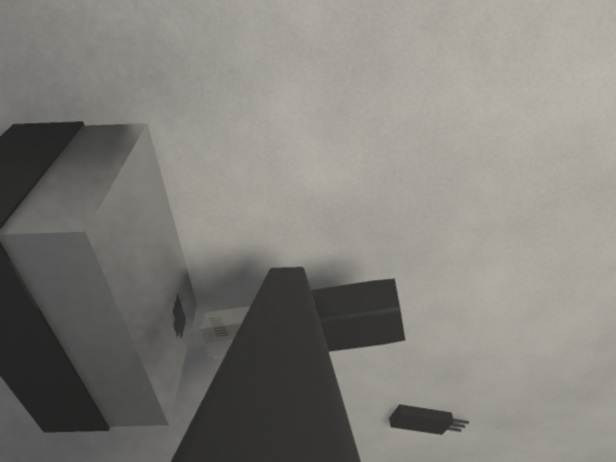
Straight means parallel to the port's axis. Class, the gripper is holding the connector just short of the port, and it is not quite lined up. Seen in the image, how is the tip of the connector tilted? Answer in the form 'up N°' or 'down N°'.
down 6.1°
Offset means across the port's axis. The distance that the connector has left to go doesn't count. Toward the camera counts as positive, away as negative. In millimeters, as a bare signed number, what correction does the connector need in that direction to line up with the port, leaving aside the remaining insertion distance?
-5
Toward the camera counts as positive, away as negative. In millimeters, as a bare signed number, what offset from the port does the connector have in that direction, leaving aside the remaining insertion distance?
5
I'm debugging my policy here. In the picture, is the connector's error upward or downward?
Downward
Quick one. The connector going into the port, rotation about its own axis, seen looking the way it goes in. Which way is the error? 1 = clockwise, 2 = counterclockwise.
1
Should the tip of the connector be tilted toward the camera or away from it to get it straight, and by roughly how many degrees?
Toward the camera, 8.8°
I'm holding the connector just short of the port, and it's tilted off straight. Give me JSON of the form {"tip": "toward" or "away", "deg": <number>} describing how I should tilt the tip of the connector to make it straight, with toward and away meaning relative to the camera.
{"tip": "toward", "deg": 8.8}
